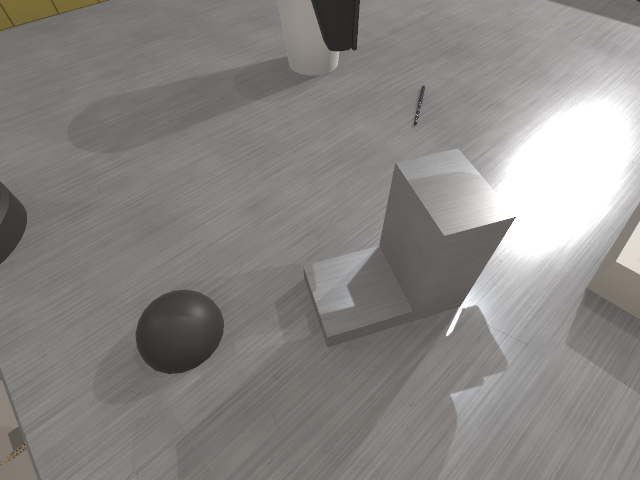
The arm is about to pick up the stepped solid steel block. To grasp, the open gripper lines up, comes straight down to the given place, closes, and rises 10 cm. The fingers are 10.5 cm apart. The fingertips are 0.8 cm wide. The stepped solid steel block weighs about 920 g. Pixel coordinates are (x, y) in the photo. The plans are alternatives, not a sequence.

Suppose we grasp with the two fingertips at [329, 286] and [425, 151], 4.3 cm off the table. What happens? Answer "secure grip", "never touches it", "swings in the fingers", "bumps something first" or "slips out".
slips out

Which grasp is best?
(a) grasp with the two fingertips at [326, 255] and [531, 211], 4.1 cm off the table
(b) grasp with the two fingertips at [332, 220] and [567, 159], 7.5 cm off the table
(a)

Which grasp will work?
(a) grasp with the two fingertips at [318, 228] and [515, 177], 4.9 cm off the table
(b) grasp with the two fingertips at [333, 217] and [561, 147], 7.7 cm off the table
(a)

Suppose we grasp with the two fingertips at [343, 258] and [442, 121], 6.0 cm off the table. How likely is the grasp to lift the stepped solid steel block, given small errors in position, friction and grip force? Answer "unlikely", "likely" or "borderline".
unlikely

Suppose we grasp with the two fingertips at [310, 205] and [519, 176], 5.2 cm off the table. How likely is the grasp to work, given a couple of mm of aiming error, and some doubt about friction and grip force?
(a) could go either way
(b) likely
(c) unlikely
a

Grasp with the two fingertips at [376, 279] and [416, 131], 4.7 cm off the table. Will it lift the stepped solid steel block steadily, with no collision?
No

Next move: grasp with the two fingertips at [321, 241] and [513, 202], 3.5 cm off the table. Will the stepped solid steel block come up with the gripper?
Yes

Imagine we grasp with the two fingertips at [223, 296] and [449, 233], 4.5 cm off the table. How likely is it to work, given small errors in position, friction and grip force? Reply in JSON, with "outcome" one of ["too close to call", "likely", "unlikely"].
{"outcome": "unlikely"}
